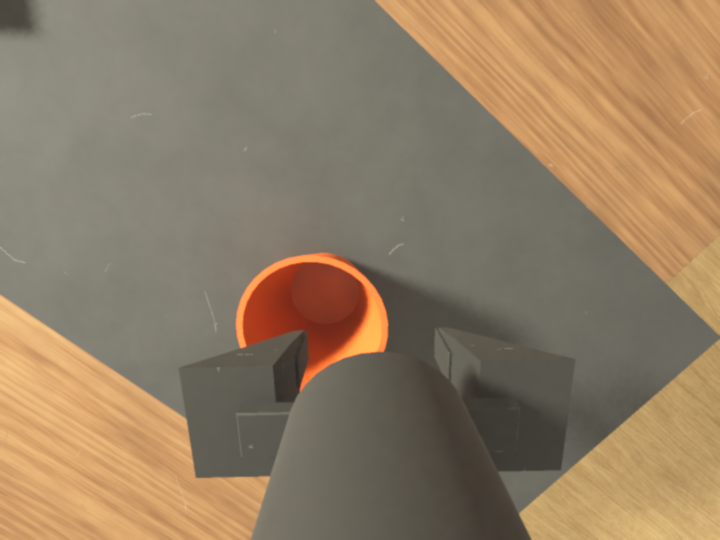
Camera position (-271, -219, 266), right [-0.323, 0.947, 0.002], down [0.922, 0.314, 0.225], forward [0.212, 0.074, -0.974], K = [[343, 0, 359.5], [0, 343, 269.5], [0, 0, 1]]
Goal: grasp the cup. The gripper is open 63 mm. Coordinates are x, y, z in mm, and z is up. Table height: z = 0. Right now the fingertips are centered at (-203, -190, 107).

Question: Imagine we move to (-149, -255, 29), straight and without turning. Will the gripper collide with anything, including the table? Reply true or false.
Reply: true

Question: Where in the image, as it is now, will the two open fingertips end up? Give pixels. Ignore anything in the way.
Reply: (218, 337) and (303, 335)

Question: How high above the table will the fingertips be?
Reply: 29 mm

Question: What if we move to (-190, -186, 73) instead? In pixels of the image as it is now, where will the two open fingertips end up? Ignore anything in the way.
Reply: (316, 340) and (420, 337)

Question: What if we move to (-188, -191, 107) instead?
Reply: (297, 370) and (421, 367)

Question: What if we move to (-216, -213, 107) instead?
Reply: (269, 307) and (399, 305)

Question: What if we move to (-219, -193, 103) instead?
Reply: (311, 310) and (438, 307)

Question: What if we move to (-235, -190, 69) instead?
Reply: (333, 269) and (440, 266)

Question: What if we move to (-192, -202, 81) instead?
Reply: (289, 335) and (398, 333)

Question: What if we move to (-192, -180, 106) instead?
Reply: (320, 369) and (444, 366)

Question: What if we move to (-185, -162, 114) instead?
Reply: (349, 398) and (476, 395)
